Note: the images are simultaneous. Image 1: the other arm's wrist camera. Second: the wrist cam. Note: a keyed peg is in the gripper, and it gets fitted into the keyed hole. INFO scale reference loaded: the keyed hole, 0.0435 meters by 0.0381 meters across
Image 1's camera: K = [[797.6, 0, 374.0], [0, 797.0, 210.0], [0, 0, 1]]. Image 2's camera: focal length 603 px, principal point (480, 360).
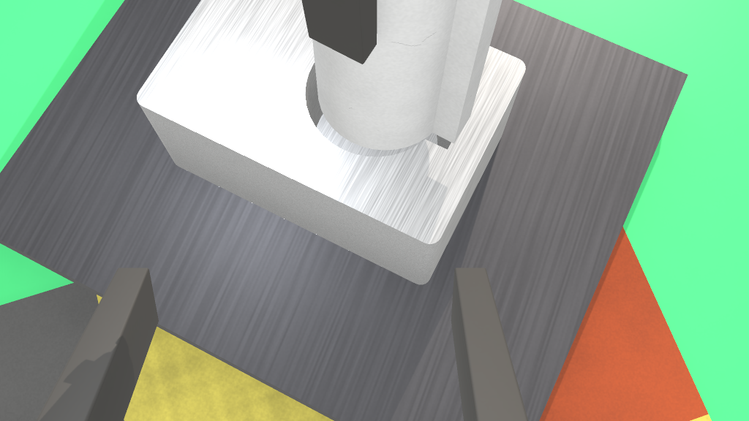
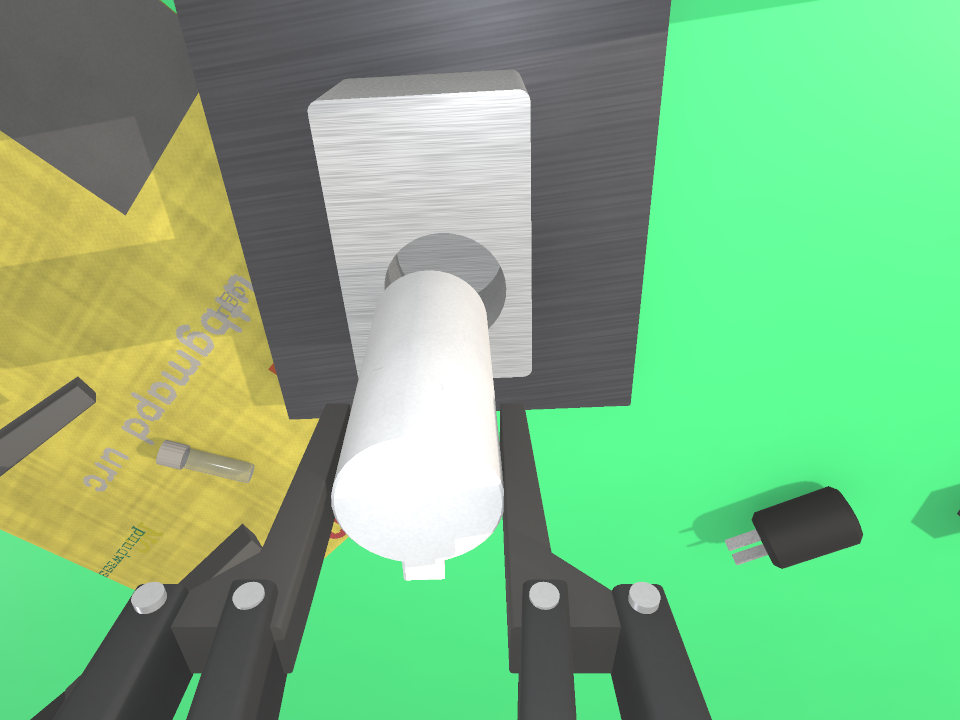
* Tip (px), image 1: (384, 91)
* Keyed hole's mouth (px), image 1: (375, 91)
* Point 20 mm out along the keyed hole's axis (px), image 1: (376, 53)
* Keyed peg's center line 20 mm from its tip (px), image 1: (386, 47)
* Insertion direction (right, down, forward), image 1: [0.00, 0.33, 0.94]
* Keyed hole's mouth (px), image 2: (445, 291)
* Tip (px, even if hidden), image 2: (431, 321)
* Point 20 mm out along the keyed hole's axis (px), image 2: (441, 321)
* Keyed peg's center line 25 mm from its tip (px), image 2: (428, 366)
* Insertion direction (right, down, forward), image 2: [0.00, -0.53, 0.85]
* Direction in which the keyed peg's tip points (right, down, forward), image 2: [-0.04, -0.53, 0.85]
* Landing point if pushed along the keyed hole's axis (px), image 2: (433, 304)
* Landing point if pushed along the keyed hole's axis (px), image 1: (383, 110)
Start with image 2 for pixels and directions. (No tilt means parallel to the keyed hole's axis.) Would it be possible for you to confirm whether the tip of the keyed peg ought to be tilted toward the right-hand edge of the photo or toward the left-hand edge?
It ought to be tilted toward the right-hand edge.
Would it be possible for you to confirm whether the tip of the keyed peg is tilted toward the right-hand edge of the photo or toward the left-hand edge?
It is tilted toward the left-hand edge.
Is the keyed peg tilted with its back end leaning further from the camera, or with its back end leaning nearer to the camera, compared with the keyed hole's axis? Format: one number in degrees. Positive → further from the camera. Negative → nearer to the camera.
-0.5
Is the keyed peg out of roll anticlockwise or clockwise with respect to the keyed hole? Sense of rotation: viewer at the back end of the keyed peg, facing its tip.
Clockwise
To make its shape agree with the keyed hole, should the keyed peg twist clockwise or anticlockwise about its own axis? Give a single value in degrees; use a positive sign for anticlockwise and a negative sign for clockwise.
2.9
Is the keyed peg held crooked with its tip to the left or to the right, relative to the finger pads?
Left
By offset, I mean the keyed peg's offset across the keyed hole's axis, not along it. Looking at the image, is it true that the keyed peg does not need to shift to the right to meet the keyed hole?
No
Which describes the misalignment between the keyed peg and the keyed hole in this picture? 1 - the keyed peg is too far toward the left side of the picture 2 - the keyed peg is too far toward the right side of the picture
1
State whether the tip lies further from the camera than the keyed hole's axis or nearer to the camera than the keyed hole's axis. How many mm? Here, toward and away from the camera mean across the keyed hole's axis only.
Further, 5.2 mm
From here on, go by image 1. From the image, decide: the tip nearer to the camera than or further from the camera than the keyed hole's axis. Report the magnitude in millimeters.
Nearer, 5.7 mm
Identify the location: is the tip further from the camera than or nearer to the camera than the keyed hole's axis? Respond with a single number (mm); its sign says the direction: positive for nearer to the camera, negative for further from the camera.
5.7
